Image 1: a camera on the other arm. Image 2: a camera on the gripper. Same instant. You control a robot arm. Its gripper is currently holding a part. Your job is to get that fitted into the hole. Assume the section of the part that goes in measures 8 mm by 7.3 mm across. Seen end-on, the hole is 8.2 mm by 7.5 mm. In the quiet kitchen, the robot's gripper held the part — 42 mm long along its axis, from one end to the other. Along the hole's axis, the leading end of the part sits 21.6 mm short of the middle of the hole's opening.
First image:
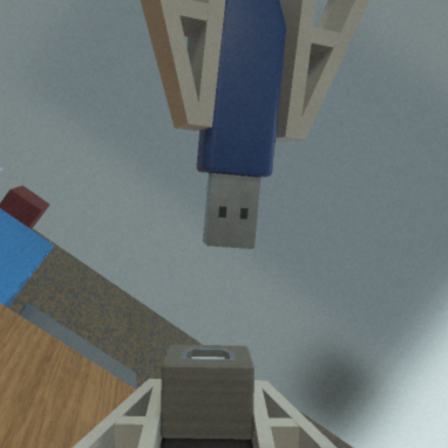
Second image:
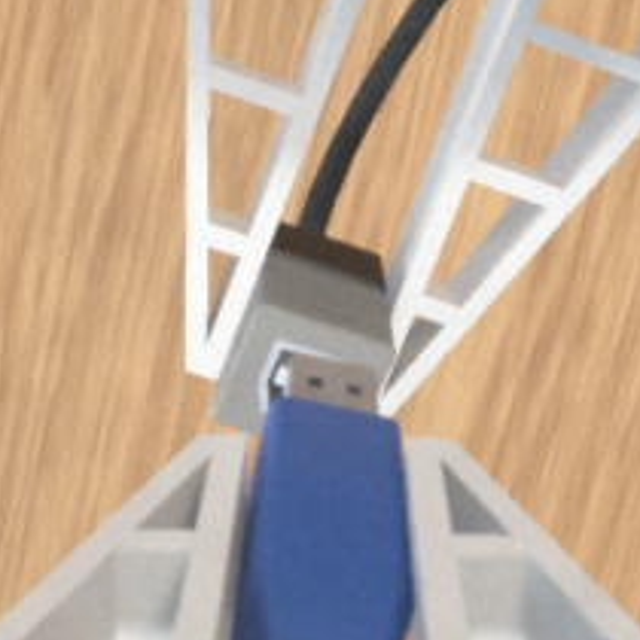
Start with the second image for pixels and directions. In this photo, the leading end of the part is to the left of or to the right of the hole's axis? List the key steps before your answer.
Tip at (326, 393), hole at (303, 386)
Gap along the axis ≈ 21.6 mm
Pushed straight in, it lands at (320, 285)
Its miss has a component of 20.5 px to the right
Scale that way ≈ 9.03 px/mm
Offset = 20.5 / 9.03 = 2.3 mm
=> right

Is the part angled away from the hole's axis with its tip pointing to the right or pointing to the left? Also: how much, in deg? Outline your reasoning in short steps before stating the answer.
Tip at (326, 393)
30 mm back along its center line: (321, 585)
If it were straight, that would be at (337, 619)
The difference has a component of 15.1 px to the left
At about 13.83 px/mm, that's 15.1 / 13.83 = 1.1 mm
Its tail end leans asin(1.1 / 30) = 2° that way, so its tip points to the right
=> right, 2°

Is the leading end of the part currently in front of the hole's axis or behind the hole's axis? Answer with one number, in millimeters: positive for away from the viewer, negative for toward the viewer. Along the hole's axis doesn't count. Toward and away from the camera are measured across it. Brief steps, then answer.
The second image: tip at (326, 393), hole at (303, 386)
The first image: tip at (226, 245), hole at (208, 354)
Let g be the gap along the axis, d the offset away from the second image's camera, and s the offset to the right in the second image
s ≈ 2.3 mm
In the second image it looks 0.7 mm out along the axis: 0.53 g + 0.85 d - 0.01 s = 0.7
In the first image it looks 18.0 mm out along the axis: 0.97 g + 0.22 d - 0.09 s = 18.0
Solving: g = 21.6 mm, d = -12.6 mm
=> -12.6

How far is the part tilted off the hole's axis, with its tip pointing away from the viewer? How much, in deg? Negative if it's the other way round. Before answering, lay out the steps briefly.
Tip at (326, 393)
30 mm back along its center line: (321, 585)
If it were straight, that would be at (337, 619)
The difference has a component of 32.8 px toward the viewer
At about 11.39 px/mm, that's 32.8 / 11.39 = 2.9 mm
Its tail end leans asin(2.9 / 30) = 6° that way, so its tip points away from the viewer
=> 6

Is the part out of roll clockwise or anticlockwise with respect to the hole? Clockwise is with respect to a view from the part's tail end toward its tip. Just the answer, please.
anticlockwise

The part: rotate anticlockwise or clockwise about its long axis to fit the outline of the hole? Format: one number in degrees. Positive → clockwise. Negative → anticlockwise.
8
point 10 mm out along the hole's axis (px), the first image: (209, 302)
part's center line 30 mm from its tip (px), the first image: (242, 65)
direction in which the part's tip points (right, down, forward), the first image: [-0.09, 0.99, 0.07]
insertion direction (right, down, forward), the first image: [-0.02, 1.00, 0.00]
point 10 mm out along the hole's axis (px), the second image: (304, 438)
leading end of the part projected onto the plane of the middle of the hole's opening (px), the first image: (224, 372)

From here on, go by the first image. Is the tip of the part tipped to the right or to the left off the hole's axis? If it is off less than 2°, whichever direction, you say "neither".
left

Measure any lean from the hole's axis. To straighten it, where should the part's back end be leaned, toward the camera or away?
It should be leaned away from the camera.

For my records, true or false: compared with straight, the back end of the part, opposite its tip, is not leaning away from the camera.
True
